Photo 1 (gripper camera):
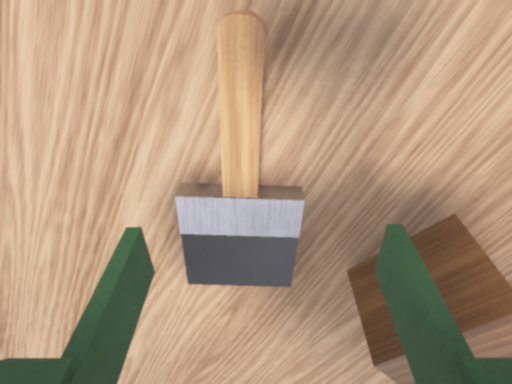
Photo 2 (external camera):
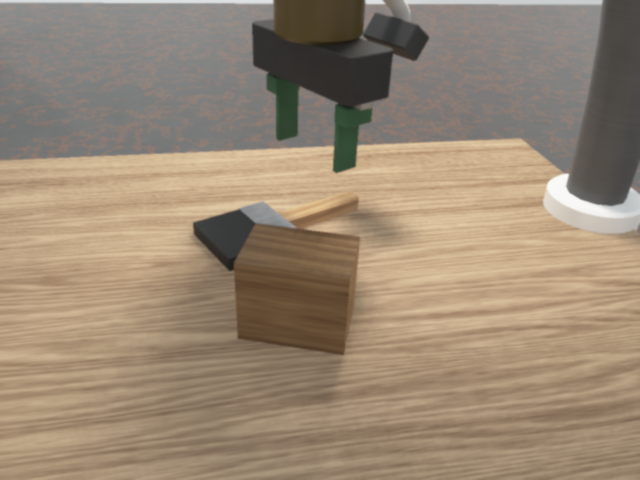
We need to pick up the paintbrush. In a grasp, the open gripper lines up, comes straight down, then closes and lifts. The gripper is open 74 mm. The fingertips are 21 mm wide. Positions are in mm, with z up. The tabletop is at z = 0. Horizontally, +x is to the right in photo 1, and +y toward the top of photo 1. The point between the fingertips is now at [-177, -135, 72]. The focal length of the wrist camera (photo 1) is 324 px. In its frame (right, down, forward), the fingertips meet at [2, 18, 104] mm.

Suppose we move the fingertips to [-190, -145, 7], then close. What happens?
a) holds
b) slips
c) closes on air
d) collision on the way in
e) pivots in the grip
a

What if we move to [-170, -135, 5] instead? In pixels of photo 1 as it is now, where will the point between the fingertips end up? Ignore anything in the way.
[277, 149]

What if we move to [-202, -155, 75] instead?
[192, 291]

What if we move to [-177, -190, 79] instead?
[261, 357]
